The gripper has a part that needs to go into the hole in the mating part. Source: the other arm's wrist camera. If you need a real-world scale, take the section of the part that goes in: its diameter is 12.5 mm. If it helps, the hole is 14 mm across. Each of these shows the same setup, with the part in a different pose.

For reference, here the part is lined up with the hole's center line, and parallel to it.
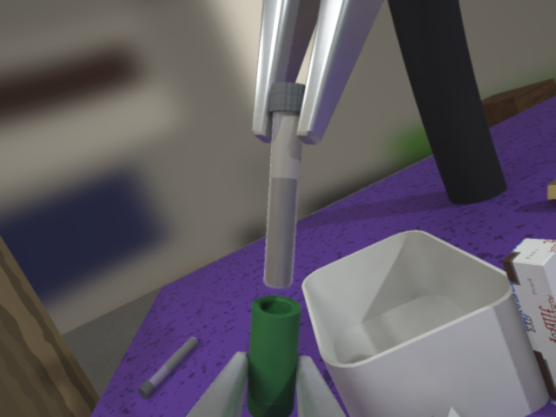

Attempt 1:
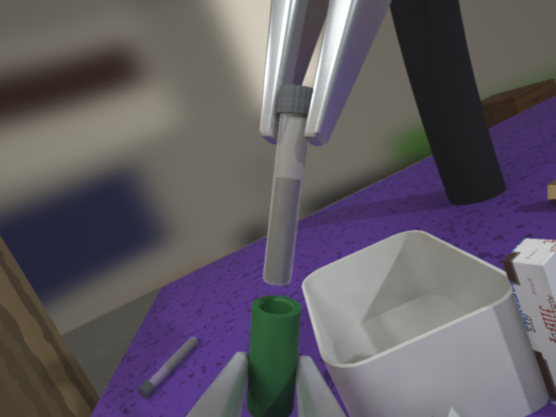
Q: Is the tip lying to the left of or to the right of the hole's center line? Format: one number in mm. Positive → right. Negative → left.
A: -1

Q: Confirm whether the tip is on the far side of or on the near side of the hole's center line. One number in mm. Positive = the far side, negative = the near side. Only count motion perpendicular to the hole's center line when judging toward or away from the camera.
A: 3

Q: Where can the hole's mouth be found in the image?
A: [276, 305]

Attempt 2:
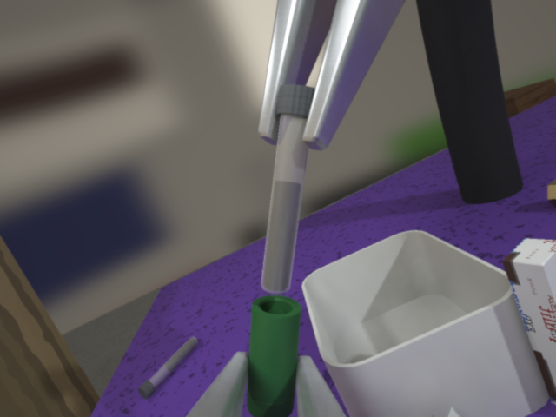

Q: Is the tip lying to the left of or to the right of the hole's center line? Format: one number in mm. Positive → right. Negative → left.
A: -1

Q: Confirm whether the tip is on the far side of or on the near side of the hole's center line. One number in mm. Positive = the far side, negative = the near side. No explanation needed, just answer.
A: -2

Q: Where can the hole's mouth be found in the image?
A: [276, 305]

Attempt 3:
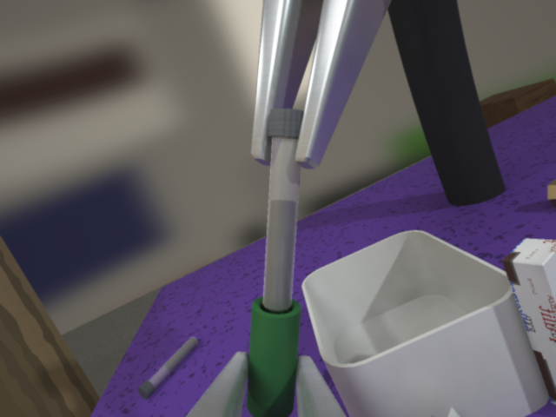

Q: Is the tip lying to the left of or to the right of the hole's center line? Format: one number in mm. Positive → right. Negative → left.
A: 0

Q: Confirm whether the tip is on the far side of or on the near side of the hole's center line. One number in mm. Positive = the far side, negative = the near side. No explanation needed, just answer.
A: 0

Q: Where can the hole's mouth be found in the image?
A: [276, 305]

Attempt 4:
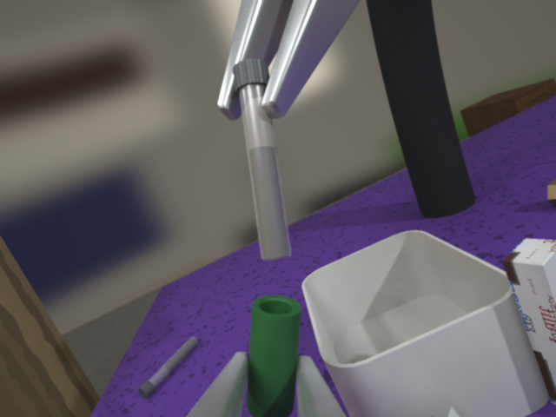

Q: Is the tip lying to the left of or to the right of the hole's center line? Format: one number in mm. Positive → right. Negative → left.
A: -1

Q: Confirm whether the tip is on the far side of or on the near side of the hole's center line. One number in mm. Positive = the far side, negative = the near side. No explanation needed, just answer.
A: -6

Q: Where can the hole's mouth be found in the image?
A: [276, 305]

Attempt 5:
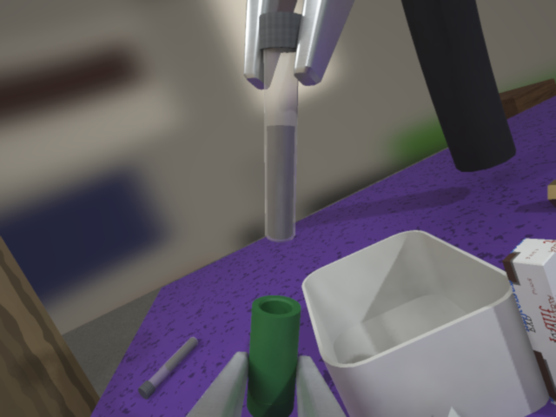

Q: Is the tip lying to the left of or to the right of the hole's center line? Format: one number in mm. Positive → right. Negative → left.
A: 0

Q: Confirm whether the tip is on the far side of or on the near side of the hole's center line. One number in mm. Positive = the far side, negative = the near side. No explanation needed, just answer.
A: 0

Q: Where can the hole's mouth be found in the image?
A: [276, 305]

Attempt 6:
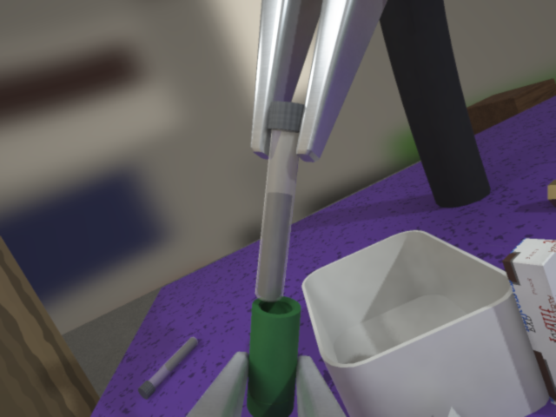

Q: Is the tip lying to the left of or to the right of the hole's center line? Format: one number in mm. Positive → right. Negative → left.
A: -4

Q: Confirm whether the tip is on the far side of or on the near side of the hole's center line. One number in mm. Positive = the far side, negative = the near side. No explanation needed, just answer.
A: 3

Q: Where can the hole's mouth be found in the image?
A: [276, 305]

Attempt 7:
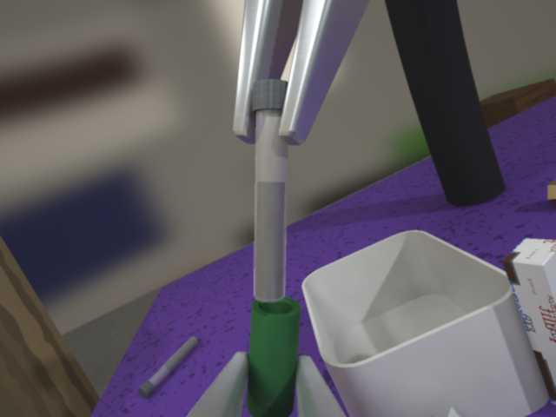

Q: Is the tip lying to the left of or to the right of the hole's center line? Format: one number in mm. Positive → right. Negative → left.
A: -3

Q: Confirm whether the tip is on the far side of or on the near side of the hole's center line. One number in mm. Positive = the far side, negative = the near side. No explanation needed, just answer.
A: -12

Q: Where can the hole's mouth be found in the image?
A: [276, 305]
